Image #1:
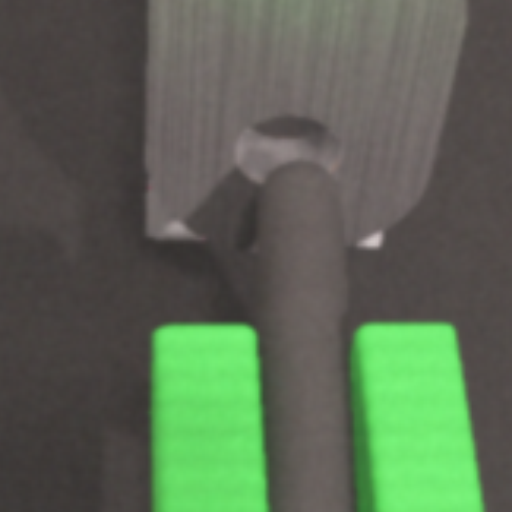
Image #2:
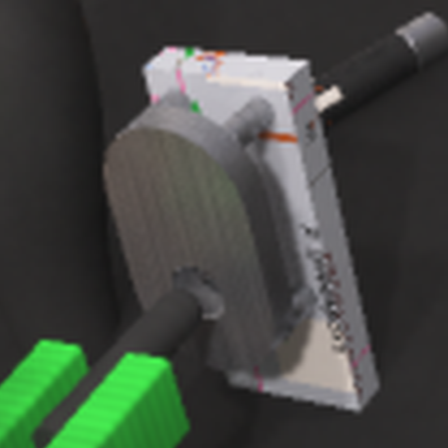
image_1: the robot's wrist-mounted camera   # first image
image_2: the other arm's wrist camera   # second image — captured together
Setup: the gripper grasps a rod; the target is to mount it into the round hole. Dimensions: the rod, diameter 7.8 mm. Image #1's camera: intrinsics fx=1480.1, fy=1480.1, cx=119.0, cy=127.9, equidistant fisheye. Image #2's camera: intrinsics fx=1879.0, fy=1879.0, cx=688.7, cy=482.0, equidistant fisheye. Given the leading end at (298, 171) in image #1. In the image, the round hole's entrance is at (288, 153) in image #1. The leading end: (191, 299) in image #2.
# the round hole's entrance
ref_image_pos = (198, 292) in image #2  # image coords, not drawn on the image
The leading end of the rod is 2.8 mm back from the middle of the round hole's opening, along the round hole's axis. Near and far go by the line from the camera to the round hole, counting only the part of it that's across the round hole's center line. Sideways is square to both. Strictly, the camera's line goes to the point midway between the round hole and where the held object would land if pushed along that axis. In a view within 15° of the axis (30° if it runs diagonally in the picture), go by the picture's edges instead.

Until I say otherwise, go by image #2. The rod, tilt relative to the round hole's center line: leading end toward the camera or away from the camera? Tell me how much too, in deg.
0°
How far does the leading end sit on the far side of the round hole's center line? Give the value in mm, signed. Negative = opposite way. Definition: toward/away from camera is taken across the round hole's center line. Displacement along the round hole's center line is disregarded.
-1.1
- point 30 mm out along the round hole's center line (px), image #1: (295, 427)
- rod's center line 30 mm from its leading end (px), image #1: (306, 453)
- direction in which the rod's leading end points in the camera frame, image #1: [0.05, -0.73, 0.68]
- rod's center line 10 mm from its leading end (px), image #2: (156, 336)
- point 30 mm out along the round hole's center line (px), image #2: (91, 406)
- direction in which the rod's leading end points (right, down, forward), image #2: [0.37, -0.63, 0.68]
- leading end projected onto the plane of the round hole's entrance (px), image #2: (201, 289)
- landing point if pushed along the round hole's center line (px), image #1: (297, 148)
